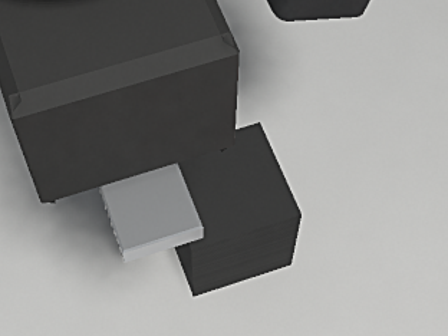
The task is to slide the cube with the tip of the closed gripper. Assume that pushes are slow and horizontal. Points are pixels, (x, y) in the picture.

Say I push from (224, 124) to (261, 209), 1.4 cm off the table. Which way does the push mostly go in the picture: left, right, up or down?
down

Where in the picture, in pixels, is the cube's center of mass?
(225, 211)

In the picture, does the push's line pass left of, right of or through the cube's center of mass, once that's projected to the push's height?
Right of it

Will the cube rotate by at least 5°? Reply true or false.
true
